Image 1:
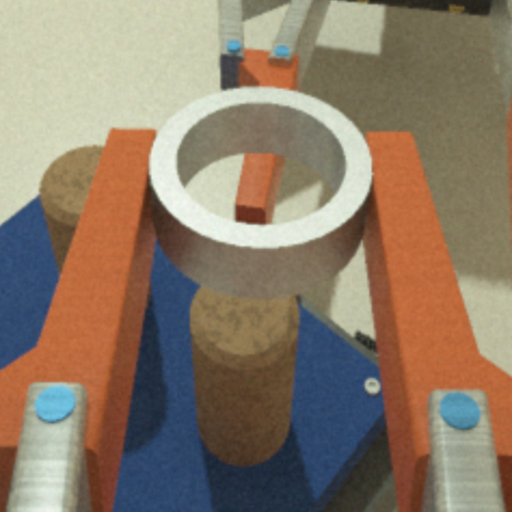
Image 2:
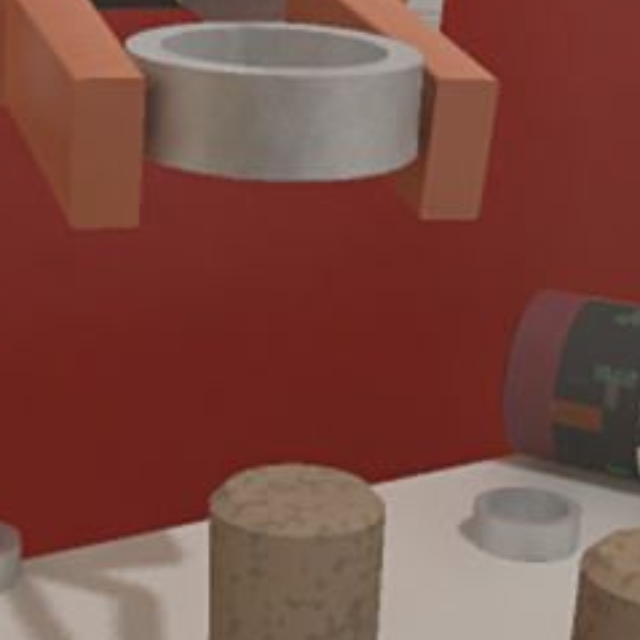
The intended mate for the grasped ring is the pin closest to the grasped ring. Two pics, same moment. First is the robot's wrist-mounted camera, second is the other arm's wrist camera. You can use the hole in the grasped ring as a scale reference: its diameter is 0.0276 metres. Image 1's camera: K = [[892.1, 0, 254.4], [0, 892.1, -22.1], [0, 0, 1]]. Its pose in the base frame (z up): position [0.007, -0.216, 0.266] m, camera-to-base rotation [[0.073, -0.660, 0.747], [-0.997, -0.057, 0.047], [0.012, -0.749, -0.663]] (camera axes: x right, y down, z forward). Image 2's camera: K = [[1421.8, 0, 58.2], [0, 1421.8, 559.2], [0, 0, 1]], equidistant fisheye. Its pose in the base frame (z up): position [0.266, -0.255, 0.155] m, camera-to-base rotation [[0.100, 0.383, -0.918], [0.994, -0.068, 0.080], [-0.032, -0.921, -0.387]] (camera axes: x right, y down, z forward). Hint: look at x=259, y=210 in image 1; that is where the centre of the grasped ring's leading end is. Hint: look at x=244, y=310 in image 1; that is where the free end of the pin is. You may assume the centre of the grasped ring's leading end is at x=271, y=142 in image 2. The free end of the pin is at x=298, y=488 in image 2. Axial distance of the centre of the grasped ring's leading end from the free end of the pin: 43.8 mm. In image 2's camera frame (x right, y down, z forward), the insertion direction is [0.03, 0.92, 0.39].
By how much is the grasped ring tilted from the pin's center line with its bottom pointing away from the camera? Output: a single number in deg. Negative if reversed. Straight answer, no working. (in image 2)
+8
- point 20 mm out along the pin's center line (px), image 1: x=245, y=258
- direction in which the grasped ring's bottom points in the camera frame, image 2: [0.02, 0.86, 0.52]
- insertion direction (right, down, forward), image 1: [-0.01, 0.75, 0.66]
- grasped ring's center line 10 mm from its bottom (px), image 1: x=260, y=168

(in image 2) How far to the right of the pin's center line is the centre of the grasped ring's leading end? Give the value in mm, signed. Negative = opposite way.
-4
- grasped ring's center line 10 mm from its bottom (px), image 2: x=274, y=63

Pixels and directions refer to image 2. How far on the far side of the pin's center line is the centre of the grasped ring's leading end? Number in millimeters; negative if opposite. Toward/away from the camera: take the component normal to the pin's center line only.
+4

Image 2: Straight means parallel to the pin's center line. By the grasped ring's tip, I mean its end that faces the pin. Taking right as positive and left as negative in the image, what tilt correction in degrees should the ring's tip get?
2°

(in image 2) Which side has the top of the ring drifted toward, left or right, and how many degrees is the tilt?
Right, 2°
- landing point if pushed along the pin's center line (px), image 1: x=255, y=335
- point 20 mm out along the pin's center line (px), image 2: x=301, y=337
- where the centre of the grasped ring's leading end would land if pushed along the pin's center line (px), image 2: x=268, y=476

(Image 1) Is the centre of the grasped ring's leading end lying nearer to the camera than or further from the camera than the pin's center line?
nearer

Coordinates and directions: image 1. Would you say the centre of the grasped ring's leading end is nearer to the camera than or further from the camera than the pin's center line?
nearer
